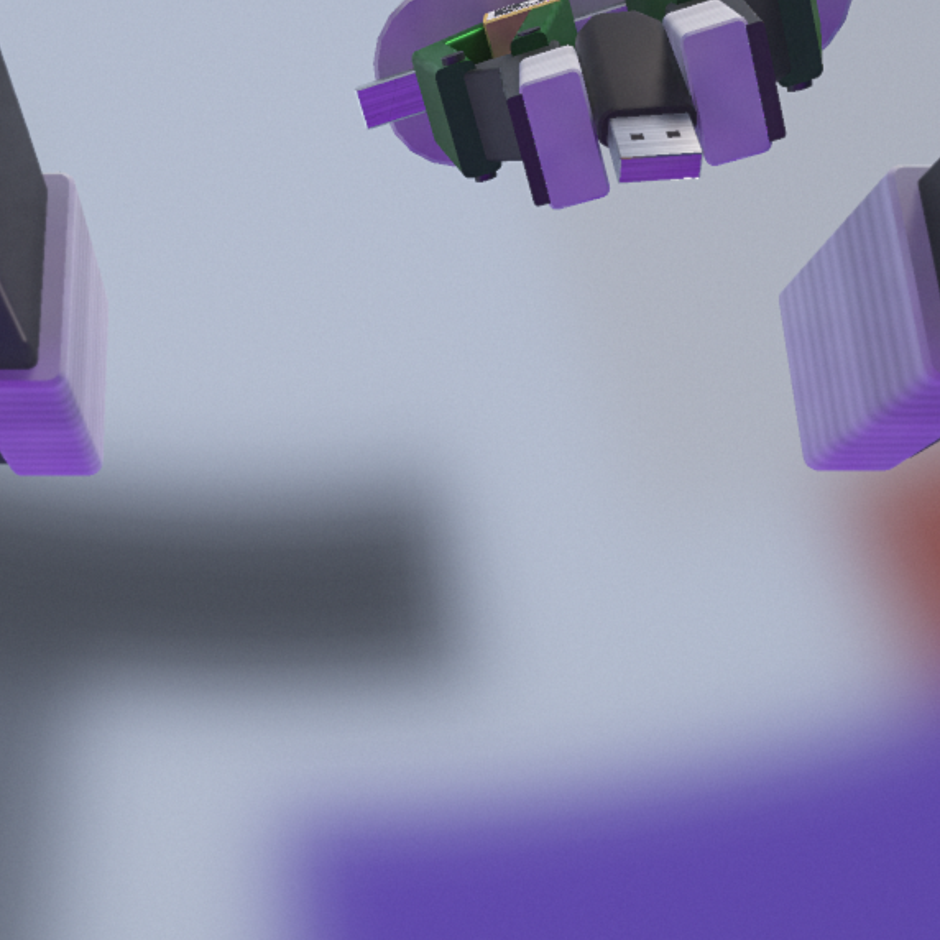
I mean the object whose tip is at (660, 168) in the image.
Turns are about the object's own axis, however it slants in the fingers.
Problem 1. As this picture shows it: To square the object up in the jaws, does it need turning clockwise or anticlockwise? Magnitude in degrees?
14.7° anticlockwise
